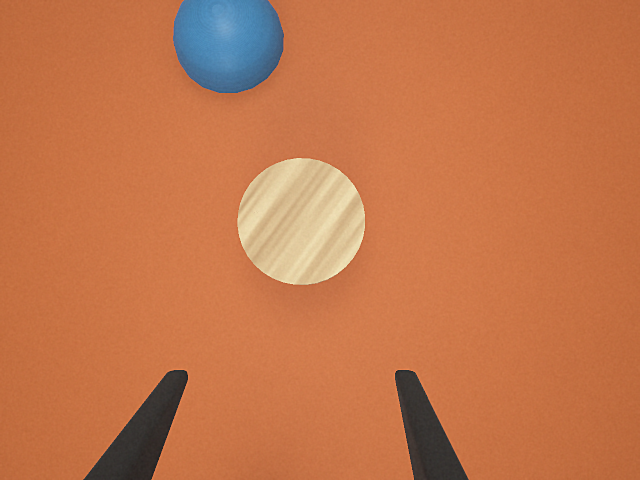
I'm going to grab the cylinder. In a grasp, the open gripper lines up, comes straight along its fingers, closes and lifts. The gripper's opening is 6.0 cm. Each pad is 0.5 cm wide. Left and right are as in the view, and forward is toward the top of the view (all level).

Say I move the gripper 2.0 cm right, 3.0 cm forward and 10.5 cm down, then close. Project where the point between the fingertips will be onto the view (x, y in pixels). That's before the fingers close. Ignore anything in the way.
(344, 277)

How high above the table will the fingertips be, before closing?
1.1 cm

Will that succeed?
No

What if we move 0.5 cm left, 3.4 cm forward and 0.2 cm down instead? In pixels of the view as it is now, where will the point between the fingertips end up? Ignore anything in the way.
(276, 259)

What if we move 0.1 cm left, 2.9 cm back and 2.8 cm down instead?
(293, 446)

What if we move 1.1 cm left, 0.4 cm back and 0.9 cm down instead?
(258, 383)

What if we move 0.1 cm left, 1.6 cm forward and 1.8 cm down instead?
(291, 315)

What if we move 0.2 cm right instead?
(296, 375)

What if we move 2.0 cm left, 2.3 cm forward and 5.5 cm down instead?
(252, 293)
